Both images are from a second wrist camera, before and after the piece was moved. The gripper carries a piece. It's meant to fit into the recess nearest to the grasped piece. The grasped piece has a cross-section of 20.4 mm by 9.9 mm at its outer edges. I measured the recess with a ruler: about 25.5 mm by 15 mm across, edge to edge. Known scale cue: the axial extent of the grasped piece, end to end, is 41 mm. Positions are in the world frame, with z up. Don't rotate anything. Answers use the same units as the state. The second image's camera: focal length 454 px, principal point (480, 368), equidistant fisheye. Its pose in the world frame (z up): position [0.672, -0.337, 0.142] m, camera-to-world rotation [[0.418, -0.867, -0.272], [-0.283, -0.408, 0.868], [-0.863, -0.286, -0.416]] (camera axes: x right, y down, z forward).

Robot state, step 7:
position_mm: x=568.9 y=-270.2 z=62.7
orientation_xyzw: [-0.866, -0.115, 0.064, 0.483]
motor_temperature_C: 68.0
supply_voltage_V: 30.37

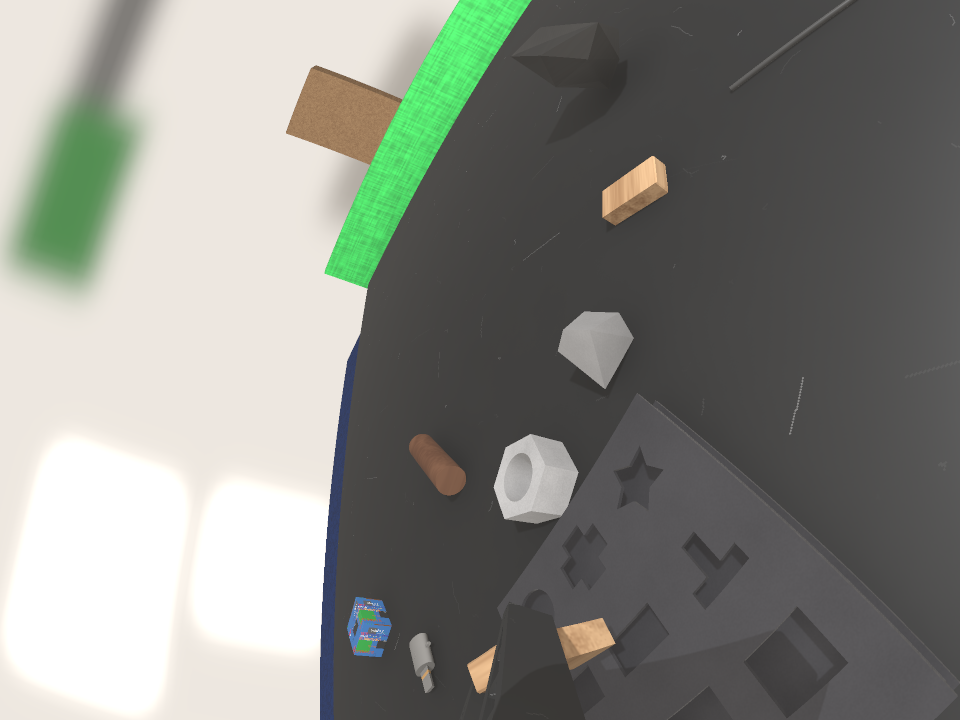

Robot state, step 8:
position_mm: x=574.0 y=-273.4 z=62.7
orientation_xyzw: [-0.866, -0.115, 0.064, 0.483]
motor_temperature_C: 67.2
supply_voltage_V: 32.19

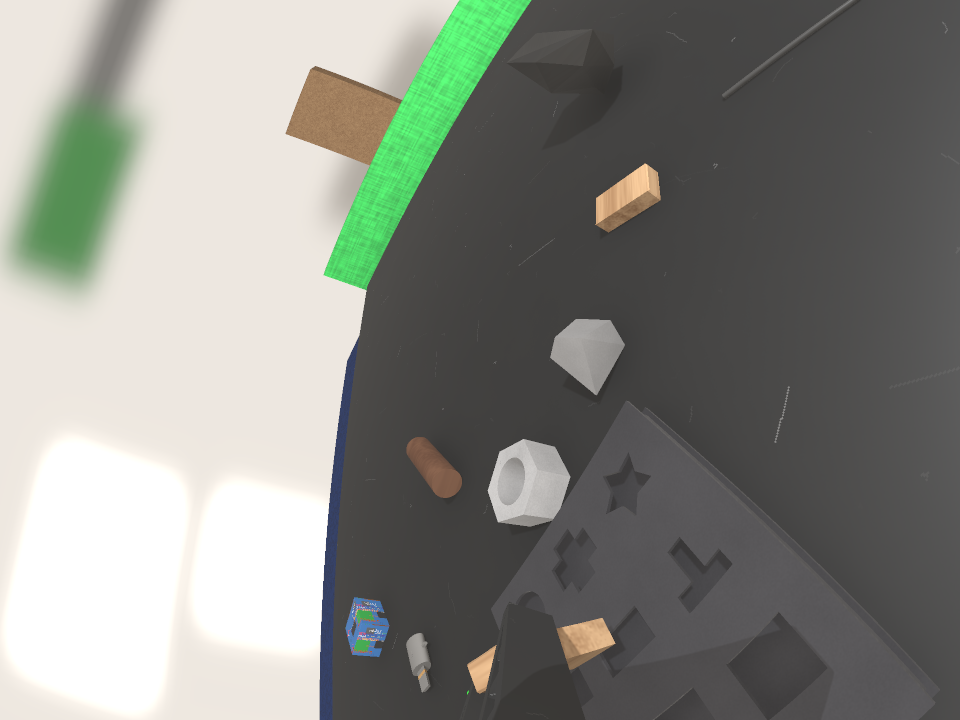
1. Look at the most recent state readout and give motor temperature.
67.2 C
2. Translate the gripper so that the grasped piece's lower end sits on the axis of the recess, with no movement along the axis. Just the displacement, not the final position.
x=-2.8 y=0.4 z=0.0
